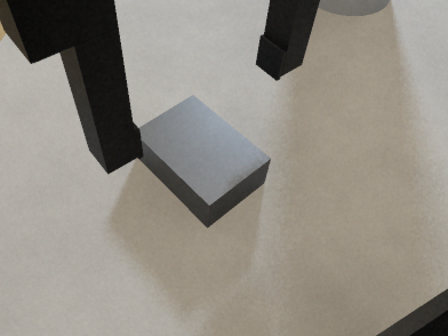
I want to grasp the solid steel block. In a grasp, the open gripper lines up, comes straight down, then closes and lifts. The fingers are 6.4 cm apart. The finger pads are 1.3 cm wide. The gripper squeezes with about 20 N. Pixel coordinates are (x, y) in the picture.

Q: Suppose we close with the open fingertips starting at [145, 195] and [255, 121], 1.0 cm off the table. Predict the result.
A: It's held firmly, and lifts cleanly.
